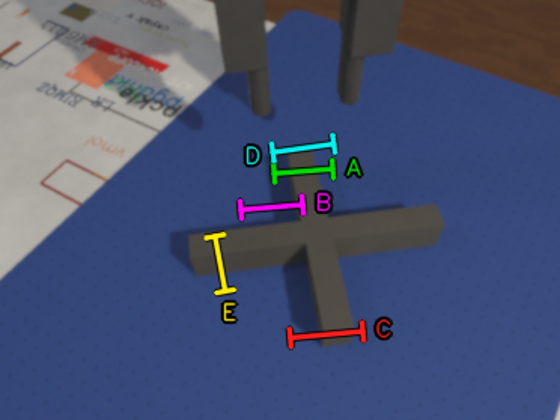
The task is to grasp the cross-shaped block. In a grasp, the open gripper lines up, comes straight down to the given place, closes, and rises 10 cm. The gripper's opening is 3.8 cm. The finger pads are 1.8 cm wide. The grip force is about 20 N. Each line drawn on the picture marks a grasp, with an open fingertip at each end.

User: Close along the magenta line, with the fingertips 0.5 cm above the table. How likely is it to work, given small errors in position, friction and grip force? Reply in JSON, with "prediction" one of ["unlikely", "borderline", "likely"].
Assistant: {"prediction": "unlikely"}
